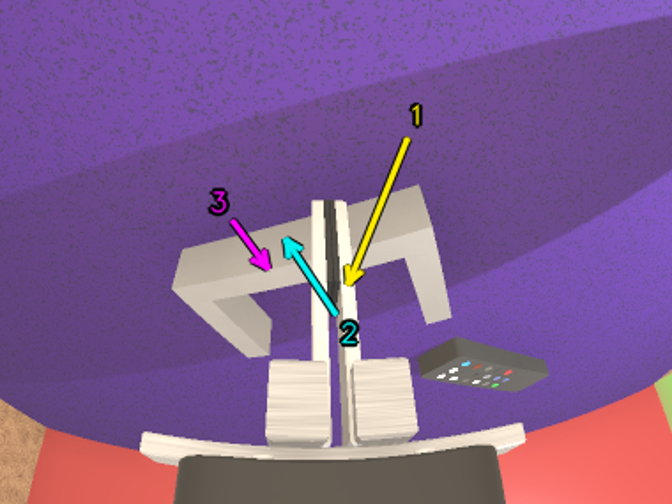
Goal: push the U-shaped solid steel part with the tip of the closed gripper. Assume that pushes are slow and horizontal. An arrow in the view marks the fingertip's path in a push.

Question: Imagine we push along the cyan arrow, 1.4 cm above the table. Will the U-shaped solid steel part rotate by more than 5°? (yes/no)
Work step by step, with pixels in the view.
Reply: The push goes from (335, 313) to (286, 240).
In the view, it goes mostly up.
The center of mass is at (311, 276).
The push's line passes through the center of mass.
Pushing up, through the center of mass, slides it with almost no turn.
Answer: no
